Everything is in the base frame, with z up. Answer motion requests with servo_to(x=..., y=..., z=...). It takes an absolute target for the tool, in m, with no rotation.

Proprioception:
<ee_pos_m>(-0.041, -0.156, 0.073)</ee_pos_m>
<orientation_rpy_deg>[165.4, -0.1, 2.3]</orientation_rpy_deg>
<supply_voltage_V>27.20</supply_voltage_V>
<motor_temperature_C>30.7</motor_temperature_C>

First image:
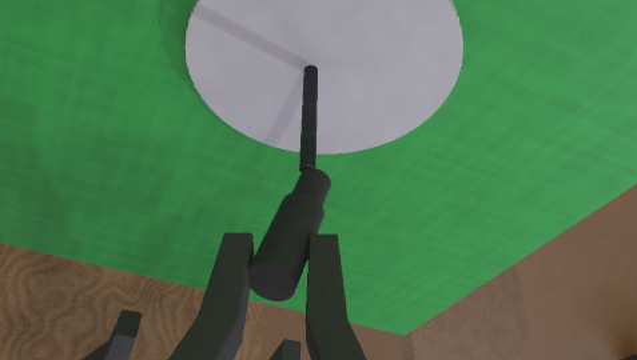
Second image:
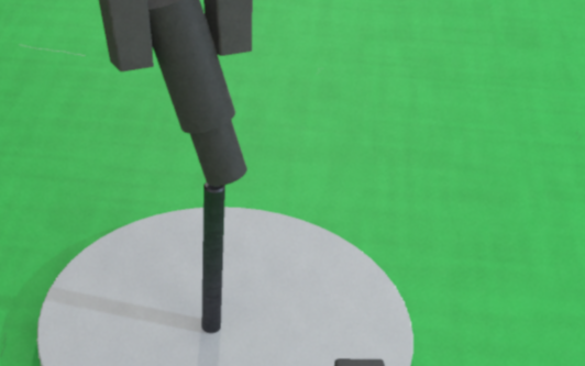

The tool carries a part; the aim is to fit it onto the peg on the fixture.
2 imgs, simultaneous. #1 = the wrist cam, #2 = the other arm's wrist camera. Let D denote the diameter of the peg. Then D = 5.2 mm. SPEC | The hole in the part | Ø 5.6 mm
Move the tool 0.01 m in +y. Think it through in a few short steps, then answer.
Now at (-0.041, -0.156, 0.073)
Move by (0.000, 0.010, 0.000)
x: -0.041 + 0.000 = -0.041
y: -0.156 + 0.010 = -0.146
z: 0.073 + 0.000 = 0.073
=> servo_to(x=-0.041, y=-0.146, z=0.073)
